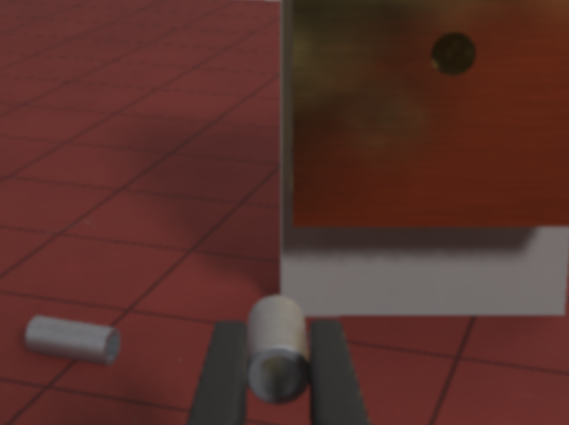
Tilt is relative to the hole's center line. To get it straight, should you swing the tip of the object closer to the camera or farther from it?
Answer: closer
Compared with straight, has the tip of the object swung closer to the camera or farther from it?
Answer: farther
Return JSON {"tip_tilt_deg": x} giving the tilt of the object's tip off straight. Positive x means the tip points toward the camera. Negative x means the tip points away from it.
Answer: {"tip_tilt_deg": -5}
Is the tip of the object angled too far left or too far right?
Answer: Too far left
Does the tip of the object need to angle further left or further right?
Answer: Further right
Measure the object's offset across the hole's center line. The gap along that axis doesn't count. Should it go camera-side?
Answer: Yes.
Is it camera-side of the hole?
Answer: No.
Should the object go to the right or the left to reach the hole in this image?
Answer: The right
